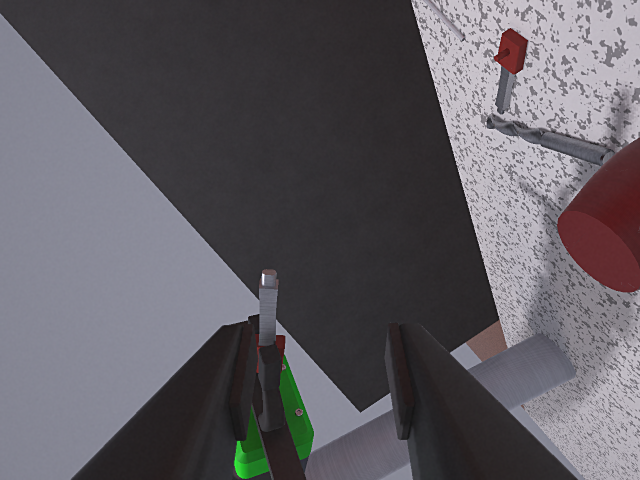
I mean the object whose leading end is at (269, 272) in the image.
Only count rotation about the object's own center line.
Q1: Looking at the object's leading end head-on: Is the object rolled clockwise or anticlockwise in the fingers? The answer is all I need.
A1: clockwise
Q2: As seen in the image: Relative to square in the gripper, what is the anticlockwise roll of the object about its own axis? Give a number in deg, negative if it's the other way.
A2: -21
